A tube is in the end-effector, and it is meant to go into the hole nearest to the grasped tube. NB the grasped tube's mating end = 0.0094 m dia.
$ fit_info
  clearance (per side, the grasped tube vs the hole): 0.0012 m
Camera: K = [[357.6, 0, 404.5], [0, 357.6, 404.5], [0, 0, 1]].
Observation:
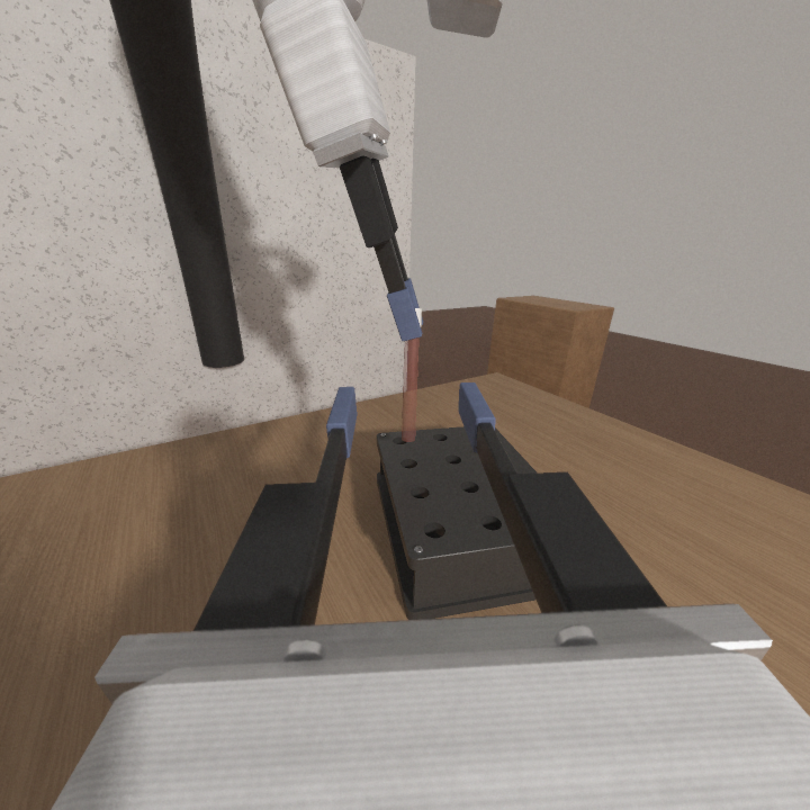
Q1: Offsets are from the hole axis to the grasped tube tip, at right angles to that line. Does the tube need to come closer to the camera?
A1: No.
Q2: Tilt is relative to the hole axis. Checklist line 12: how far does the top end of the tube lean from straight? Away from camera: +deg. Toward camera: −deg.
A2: 10°
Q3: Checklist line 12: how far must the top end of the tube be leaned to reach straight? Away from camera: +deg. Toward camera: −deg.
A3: -10°
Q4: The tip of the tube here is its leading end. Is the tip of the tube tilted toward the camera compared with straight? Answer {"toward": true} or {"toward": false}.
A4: {"toward": true}
